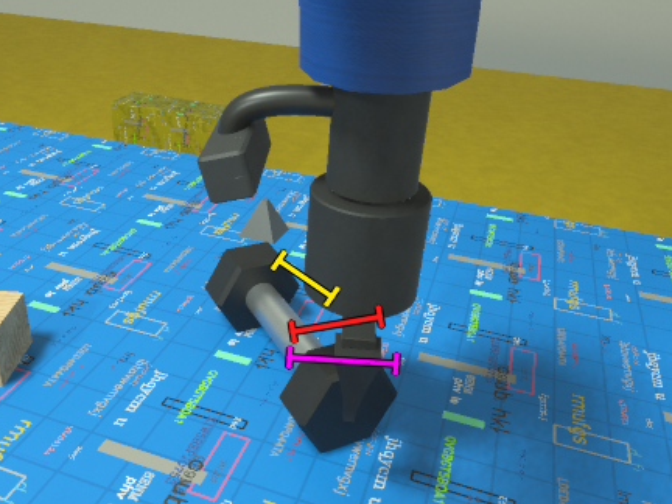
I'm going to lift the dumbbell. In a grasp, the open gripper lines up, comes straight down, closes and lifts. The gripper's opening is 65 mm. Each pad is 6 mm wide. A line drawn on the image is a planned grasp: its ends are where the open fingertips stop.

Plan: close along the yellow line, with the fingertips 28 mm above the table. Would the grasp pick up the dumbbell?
No
